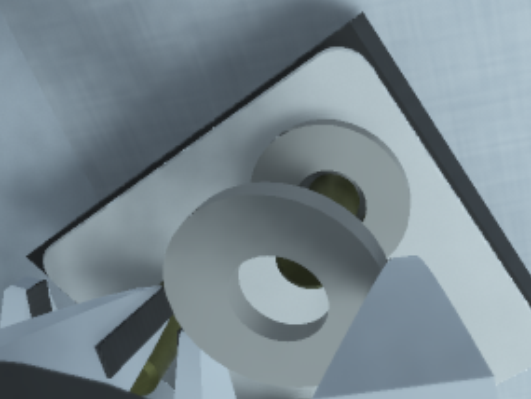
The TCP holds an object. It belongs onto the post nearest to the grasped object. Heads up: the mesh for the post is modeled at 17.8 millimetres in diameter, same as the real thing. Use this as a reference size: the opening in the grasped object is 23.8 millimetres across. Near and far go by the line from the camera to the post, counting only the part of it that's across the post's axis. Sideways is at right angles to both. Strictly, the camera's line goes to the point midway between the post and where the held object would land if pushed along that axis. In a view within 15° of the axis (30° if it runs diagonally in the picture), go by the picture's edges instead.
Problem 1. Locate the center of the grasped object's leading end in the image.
[287, 284]

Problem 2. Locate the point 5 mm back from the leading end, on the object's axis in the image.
[281, 294]

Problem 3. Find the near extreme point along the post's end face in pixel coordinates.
[316, 242]

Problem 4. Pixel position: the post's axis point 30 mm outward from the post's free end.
[284, 318]

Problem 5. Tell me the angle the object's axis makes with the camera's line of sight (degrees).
35

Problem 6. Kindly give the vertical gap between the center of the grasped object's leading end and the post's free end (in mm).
18.3

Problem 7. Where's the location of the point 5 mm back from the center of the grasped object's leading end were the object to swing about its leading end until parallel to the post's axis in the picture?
[283, 293]

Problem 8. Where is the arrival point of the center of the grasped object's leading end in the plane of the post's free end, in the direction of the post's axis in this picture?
[300, 253]

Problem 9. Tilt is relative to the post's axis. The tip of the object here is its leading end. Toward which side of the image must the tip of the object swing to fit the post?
Left

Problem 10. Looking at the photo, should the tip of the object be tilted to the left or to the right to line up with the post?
To the left.

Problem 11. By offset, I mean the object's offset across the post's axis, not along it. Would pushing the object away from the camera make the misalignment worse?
No

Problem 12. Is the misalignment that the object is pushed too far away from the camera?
No

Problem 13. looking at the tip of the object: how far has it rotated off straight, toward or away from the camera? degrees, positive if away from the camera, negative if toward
-4°

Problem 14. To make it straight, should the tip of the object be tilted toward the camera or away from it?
The tip should be tilted 4° away from the camera.
